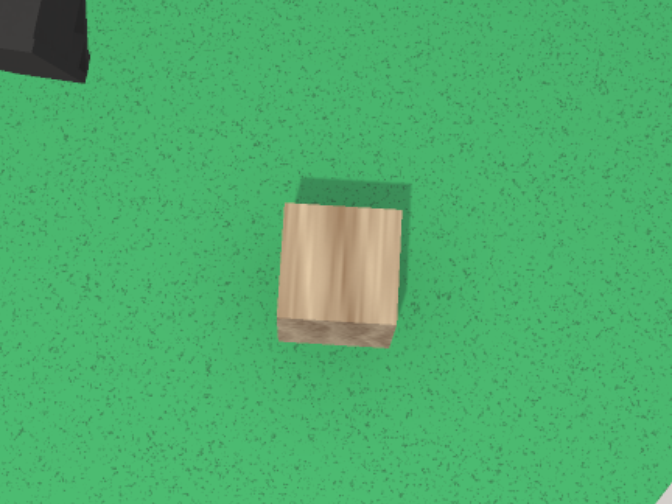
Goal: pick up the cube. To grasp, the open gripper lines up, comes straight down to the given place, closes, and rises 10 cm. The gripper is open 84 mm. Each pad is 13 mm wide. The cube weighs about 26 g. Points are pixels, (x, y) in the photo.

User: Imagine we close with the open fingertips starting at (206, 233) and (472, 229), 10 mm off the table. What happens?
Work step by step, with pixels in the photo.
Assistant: Way in: clear.
The fingers overlap it by 25 mm from their tips.
Width at the pads: 35 mm
Once gripped, the pads press on it head-on.
Weight: about 26 g
Center of mass: (338, 277), 16 mm horizontally from the middle of where it's gripped
The pads can hold that.
Answer: It's held firmly, and lifts cleanly.
